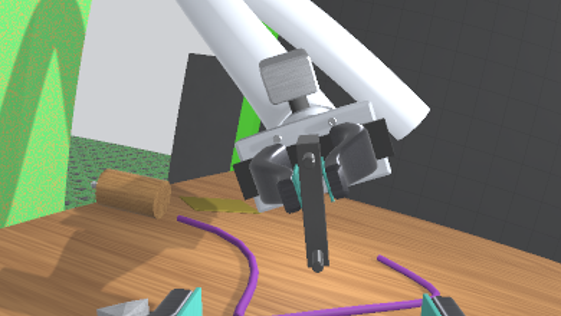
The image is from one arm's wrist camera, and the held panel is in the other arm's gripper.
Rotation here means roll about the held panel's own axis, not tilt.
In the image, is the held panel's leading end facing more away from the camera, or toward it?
Toward

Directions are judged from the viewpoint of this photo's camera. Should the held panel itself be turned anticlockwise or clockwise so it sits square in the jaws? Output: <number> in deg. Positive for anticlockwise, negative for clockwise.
12.6

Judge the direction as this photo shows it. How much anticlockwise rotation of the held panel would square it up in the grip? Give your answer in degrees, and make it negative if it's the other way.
12.6

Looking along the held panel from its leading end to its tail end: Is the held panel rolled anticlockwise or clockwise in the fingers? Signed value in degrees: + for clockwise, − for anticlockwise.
12.6
